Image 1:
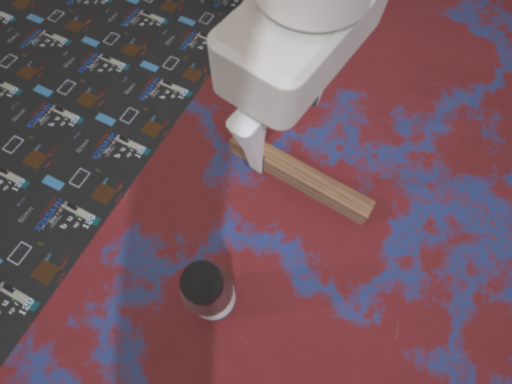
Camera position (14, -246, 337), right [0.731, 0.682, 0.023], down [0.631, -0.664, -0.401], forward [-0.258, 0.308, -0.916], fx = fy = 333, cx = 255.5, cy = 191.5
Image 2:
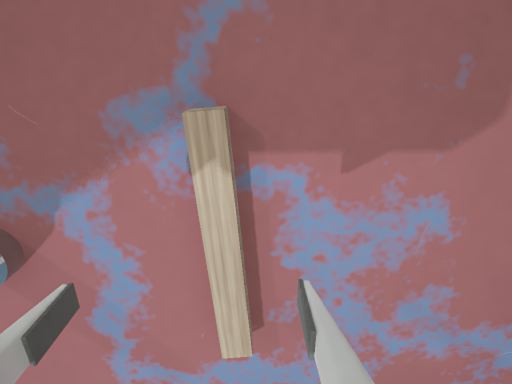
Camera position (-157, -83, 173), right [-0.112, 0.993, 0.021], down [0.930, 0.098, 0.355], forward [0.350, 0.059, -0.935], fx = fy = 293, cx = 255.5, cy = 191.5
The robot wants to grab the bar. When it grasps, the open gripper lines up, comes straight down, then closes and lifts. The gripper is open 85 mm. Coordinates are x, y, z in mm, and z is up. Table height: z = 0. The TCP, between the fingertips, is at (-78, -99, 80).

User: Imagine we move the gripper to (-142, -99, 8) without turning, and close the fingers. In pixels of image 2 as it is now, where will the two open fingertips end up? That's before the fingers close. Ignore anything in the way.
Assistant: (138, 108) and (296, 107)

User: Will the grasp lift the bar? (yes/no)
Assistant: yes

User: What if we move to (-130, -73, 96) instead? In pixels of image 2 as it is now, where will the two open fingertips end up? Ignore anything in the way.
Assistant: (122, 192) and (425, 188)

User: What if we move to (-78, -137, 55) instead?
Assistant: (20, 251) and (207, 248)
